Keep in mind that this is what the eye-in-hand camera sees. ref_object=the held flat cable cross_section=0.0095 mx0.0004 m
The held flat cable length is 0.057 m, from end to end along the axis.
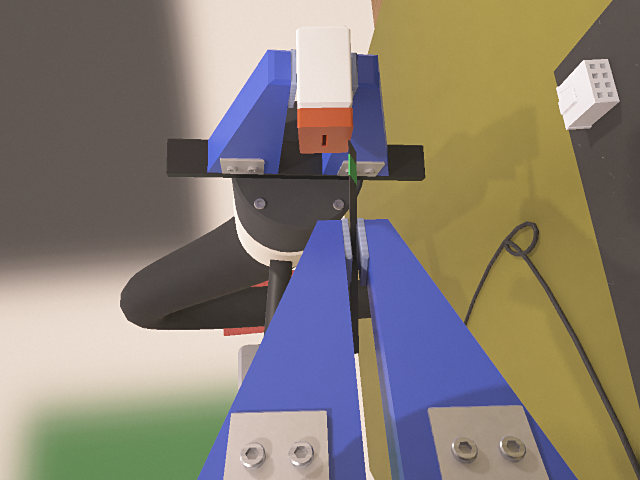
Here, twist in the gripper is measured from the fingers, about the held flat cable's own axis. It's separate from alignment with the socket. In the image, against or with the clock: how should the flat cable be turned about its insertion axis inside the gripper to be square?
with the clock
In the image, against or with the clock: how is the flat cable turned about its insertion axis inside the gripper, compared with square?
against the clock
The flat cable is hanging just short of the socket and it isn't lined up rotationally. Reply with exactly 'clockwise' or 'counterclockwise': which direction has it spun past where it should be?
counterclockwise
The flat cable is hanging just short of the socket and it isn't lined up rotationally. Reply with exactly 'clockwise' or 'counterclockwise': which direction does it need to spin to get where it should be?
clockwise
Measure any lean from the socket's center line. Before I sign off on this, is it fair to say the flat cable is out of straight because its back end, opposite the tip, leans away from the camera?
No
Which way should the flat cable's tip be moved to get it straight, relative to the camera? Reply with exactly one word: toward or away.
toward
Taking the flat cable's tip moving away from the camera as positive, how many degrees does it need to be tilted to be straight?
-5°
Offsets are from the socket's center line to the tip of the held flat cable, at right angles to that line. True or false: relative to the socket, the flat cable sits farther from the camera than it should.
True
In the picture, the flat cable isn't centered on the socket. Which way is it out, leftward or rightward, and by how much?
Rightward, 8 mm
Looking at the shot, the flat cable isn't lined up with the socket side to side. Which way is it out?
Right
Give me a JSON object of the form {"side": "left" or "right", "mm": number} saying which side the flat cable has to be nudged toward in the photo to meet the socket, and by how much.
{"side": "left", "mm": 8}
